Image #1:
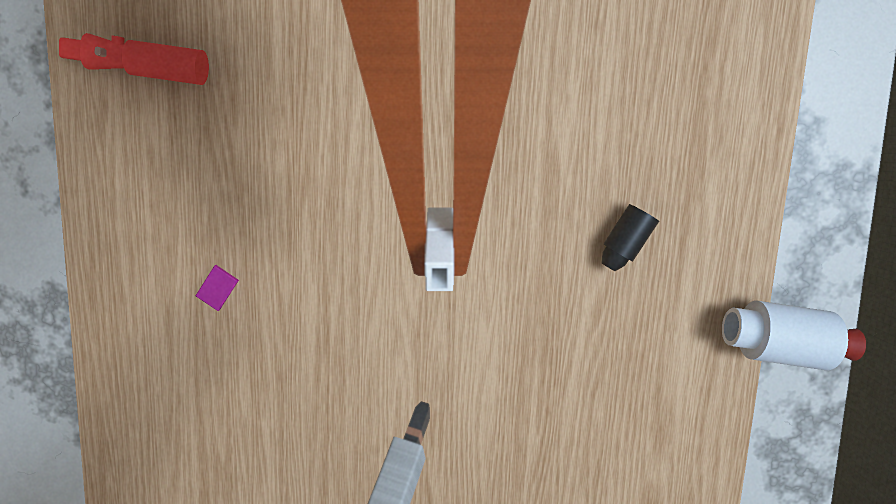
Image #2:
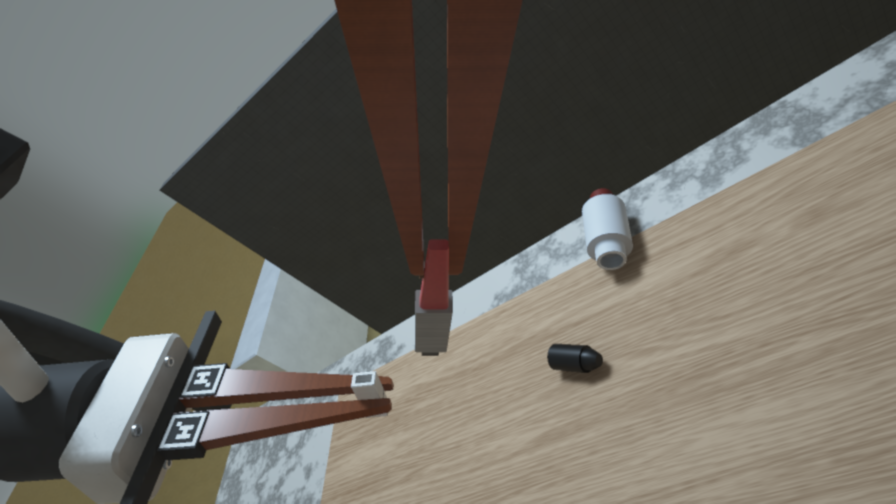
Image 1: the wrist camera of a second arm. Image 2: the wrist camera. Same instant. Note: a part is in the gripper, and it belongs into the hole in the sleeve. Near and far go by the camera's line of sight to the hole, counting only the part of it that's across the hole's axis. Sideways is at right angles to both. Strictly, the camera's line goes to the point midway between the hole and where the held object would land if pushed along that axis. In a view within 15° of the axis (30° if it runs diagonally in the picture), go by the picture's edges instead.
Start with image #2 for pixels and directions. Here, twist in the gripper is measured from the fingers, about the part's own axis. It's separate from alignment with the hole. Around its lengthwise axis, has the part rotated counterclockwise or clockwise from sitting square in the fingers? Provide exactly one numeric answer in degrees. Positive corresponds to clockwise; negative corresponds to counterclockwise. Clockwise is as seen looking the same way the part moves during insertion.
0
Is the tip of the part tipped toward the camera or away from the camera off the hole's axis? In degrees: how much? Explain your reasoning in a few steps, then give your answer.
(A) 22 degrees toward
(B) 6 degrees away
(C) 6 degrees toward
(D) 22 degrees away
Tip at (429, 353)
50 mm back along its center line: (434, 296)
If it were straight, that would be at (400, 256)
The difference has a component of 40.5 px toward the camera
At about 2.19 px/mm, that's 40.5 / 2.19 = 18.5 mm
Its rear end leans asin(18.5 / 50) = 22° that way, so its tip points away from the camera
Final answer: D
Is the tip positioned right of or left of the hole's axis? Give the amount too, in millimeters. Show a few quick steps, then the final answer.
Tip at (429, 353), hole at (363, 378)
Gap along the axis ≈ 16.4 mm
Pushed straight in, it lands at (437, 378)
Its miss has a component of 69.1 px right
Scale that way ≈ 2.51 px/mm
Offset = 69.1 / 2.51 = 27.5 mm
Final answer: right, 27.5 mm
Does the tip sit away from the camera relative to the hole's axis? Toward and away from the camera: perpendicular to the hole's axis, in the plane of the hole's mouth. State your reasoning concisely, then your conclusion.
Image #2: tip at (429, 353), hole at (363, 378)
Image #1: tip at (425, 405), hole at (439, 278)
Let g be the gap along the axis, d the offset away from image #2's camera, and s the offset to the right in image #2
s ≈ 27.6 mm
In image #2 it looks -2.4 mm out along the axis: 0.64 g + 0.76 d - 0.07 s = -2.4
In image #1 it looks 33.6 mm out along the axis: 0.69 g - 0.27 d + 0.67 s = 33.6
Solving: g = 16.3 mm, d = -14.3 mm
Final answer: no
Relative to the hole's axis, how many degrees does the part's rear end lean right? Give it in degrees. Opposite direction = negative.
5
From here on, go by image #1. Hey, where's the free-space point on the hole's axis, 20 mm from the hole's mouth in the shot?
(438, 340)
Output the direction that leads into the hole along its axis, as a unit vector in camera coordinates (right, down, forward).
[0.00, -0.66, 0.75]
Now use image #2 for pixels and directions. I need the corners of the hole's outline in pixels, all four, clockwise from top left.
(356, 375), (372, 373), (371, 382), (354, 383)
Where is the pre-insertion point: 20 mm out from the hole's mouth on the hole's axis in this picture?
(349, 348)
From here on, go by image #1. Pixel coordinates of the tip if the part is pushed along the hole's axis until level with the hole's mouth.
(427, 355)
